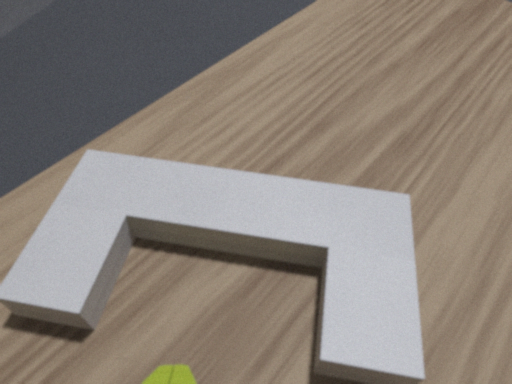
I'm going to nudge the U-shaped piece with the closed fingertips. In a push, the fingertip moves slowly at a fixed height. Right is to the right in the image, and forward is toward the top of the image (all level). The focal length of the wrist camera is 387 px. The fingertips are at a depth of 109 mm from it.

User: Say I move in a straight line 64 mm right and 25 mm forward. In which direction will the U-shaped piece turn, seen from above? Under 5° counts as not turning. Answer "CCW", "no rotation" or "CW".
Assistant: CCW

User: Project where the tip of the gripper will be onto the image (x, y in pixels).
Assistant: (384, 288)

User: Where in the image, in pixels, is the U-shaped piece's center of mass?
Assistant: (227, 236)

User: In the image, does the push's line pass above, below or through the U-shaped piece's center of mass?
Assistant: Below it

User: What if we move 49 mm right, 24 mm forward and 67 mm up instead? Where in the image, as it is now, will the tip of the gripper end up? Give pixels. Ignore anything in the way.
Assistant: (395, 138)
